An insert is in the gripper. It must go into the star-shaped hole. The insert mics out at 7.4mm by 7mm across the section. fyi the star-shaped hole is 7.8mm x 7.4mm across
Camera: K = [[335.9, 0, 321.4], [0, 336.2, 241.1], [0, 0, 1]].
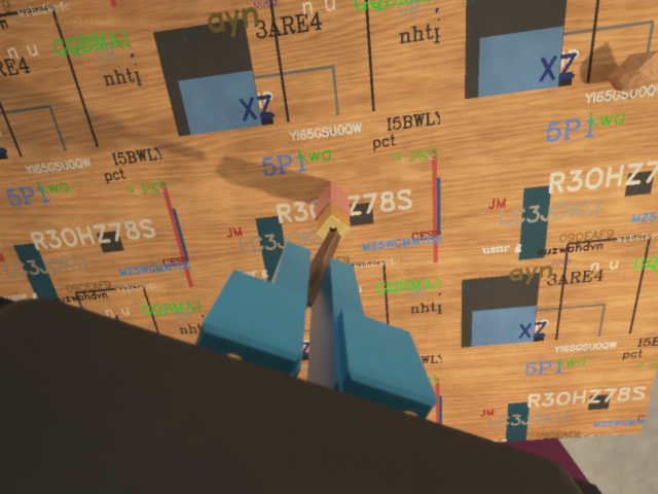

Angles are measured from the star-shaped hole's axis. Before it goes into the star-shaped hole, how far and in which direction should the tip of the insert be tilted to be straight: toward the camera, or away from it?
3° toward the camera
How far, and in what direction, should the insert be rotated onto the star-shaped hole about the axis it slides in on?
15 degrees clockwise
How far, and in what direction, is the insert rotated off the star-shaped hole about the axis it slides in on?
15 degrees counterclockwise
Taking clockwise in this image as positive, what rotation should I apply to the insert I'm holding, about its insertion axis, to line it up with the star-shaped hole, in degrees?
+15°
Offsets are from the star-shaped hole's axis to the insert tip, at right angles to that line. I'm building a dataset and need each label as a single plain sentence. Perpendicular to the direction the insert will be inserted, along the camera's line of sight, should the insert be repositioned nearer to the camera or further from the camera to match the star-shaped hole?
It should be repositioned further from the camera.
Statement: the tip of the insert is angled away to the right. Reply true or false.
true
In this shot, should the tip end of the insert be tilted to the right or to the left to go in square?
It should be tilted to the left.
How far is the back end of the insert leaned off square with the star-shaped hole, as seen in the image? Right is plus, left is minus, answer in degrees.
-8°
